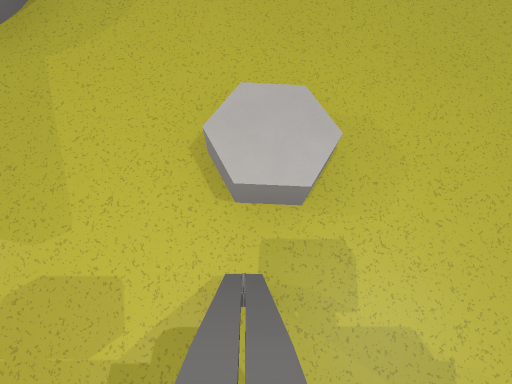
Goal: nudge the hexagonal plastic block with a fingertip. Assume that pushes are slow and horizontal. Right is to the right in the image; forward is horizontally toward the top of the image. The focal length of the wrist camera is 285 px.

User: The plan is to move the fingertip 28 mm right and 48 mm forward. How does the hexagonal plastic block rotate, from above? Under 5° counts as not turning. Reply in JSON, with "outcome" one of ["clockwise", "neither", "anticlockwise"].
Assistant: {"outcome": "anticlockwise"}
